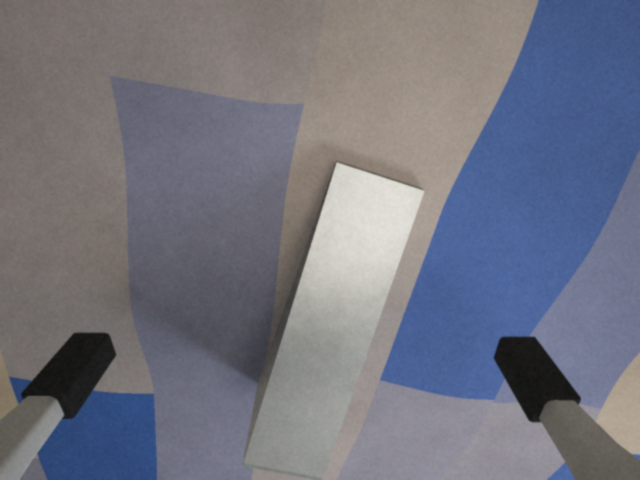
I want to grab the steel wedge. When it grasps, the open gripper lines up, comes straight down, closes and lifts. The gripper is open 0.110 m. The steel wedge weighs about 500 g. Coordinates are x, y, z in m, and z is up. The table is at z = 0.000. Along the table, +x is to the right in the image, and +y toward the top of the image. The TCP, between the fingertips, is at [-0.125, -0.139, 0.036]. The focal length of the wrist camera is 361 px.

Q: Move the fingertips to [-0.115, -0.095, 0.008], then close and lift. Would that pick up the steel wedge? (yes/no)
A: no

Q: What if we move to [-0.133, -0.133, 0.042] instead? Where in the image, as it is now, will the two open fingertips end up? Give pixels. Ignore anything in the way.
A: [62, 345] and [478, 349]
